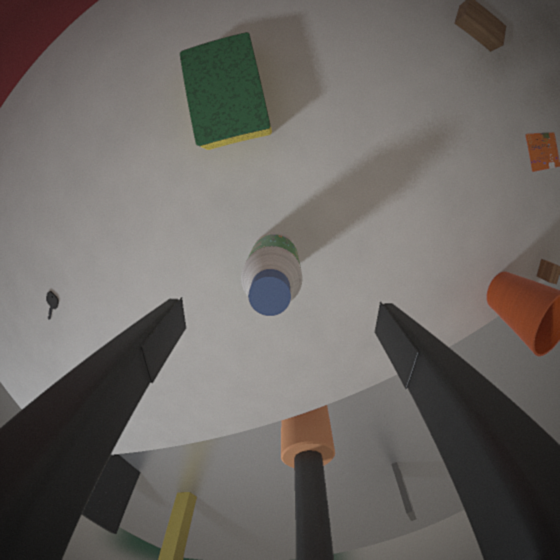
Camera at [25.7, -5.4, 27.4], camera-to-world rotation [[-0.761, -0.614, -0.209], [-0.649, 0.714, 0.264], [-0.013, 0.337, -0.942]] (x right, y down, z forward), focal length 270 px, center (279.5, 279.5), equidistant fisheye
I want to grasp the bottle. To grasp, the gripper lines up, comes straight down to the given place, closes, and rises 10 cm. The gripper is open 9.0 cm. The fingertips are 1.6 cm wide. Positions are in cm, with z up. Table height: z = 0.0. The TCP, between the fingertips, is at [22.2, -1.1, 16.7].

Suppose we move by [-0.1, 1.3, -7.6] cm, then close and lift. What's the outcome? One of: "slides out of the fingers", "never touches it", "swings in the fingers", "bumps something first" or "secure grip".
secure grip

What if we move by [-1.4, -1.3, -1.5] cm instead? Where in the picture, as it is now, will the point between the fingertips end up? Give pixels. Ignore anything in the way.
[320, 301]

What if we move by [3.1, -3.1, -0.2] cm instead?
[271, 218]

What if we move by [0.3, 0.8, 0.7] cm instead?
[263, 331]

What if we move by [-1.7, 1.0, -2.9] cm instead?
[291, 322]
